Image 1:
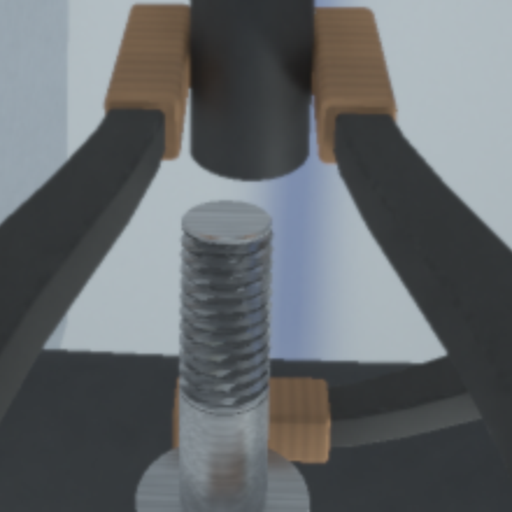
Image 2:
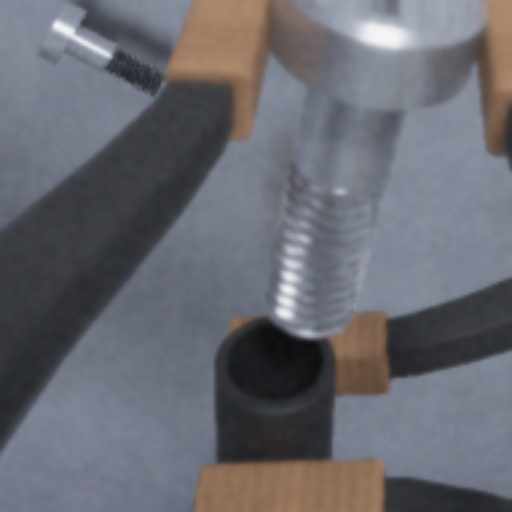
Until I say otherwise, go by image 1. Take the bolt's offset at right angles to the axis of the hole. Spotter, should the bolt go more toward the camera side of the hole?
No
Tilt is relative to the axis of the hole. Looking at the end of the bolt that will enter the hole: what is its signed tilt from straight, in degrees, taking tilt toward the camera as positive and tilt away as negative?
-9°
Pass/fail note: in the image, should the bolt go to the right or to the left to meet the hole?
To the right
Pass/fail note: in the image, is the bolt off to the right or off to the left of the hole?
Off to the left
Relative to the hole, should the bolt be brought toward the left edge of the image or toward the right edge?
It should be brought toward the right edge.
